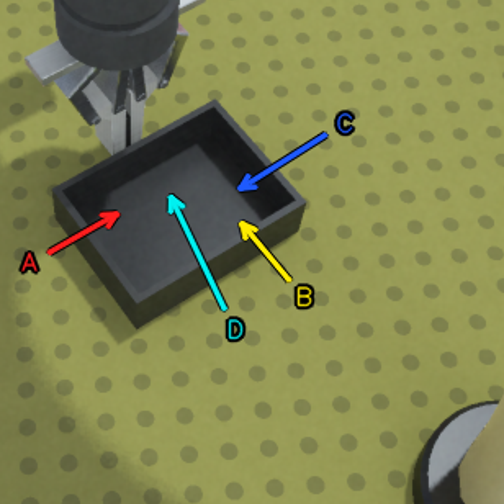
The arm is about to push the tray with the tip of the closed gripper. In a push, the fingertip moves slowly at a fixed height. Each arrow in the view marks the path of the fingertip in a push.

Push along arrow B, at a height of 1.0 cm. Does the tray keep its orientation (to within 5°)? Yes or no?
No
